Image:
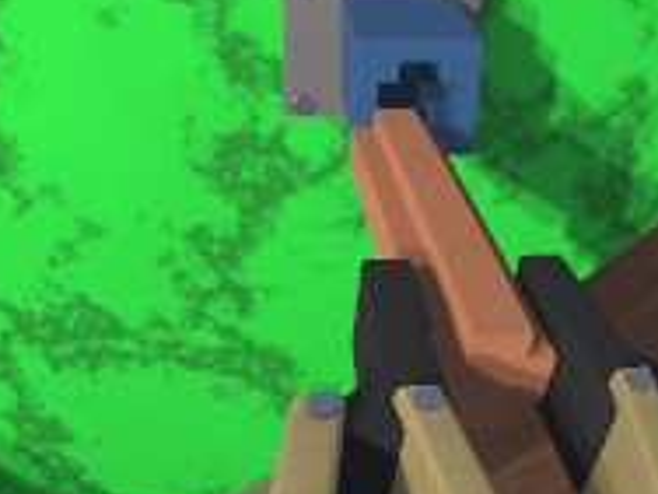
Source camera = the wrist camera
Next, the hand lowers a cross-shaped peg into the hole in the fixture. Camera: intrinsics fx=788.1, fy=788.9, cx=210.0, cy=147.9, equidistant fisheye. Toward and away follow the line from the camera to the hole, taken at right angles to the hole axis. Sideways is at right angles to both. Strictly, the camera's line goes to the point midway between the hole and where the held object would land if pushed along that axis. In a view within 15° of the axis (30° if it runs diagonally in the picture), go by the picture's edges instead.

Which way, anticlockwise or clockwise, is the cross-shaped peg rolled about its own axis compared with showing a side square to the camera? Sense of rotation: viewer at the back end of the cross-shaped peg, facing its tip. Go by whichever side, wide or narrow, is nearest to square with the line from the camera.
clockwise

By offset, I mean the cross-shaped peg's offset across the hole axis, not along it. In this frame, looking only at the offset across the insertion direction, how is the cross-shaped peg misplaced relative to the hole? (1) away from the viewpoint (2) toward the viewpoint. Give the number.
1

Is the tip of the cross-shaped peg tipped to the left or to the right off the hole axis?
left

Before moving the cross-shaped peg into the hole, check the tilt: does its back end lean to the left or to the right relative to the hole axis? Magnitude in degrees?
right, 4 deg
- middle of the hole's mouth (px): (418, 100)
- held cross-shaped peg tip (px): (390, 146)
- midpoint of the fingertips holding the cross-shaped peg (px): (457, 300)
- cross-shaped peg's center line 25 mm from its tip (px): (411, 193)
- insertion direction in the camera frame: [0.07, -0.47, 0.88]
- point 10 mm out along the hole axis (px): (424, 117)
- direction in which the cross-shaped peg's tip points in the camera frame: [0.00, -0.44, 0.90]
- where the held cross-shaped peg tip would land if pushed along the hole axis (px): (386, 132)
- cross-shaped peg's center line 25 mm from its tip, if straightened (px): (404, 196)
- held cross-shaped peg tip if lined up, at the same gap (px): (423, 113)
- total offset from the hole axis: 12.6 mm
